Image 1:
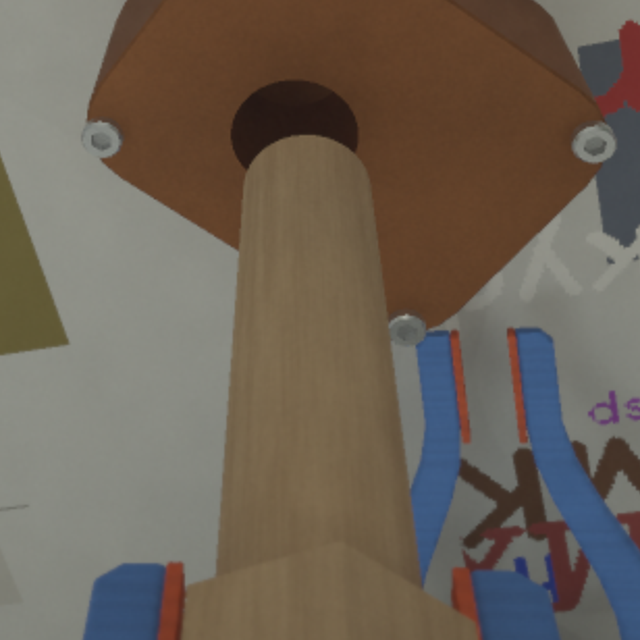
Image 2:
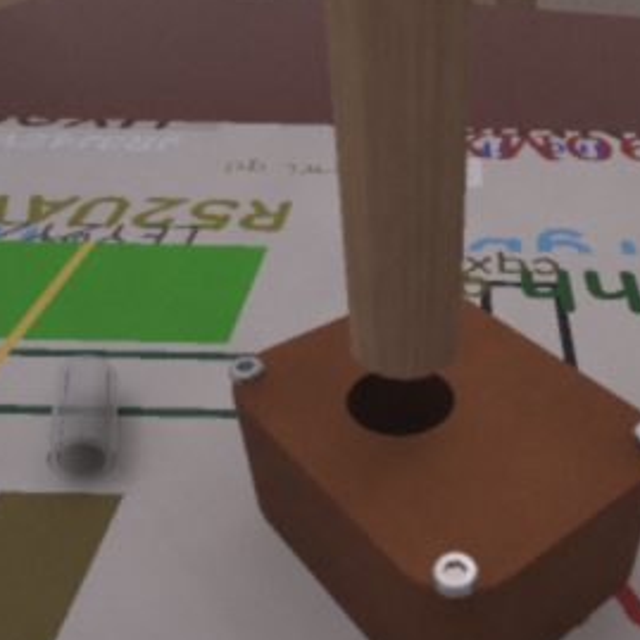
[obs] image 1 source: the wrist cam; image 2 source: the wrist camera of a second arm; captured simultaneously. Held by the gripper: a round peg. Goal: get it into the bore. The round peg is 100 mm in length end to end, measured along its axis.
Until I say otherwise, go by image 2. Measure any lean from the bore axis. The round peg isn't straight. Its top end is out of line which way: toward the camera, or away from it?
away

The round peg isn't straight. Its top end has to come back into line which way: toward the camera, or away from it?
toward

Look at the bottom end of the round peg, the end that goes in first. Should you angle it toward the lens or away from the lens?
away

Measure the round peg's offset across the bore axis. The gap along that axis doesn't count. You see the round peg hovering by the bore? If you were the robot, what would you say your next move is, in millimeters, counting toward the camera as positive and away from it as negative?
-1.9 mm

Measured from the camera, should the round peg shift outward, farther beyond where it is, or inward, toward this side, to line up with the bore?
Outward

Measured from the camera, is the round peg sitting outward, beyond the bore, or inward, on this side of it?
Inward

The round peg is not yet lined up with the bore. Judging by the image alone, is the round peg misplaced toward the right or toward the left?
Toward the right
